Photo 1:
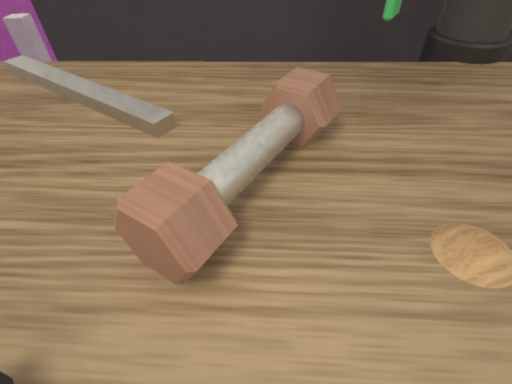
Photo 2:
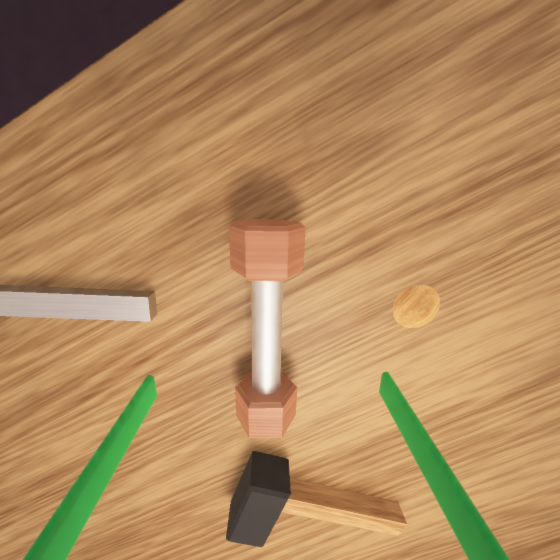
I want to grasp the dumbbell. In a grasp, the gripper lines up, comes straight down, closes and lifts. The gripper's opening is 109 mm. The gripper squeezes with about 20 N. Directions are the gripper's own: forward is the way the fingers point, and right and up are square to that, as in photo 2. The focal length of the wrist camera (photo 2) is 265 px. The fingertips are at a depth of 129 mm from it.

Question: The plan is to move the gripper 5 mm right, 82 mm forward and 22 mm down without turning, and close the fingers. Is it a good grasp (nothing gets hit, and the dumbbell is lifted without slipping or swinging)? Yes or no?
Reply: Yes

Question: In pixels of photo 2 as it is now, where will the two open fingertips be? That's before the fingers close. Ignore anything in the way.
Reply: (208, 336) and (343, 335)

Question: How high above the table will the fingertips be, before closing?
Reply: 21 mm

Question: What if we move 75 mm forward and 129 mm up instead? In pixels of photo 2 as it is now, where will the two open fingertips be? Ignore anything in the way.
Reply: (177, 119) and (358, 122)

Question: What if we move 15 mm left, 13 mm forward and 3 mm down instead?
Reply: (137, 374) and (341, 371)

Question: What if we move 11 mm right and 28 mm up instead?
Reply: (172, 334) and (410, 332)

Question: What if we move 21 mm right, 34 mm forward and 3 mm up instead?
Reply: (215, 341) and (392, 340)

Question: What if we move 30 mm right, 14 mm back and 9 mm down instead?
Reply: (214, 423) and (453, 418)

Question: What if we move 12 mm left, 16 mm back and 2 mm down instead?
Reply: (115, 415) and (366, 410)

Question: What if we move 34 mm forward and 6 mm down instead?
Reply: (180, 354) and (357, 352)

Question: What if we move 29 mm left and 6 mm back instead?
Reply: (86, 394) and (322, 391)
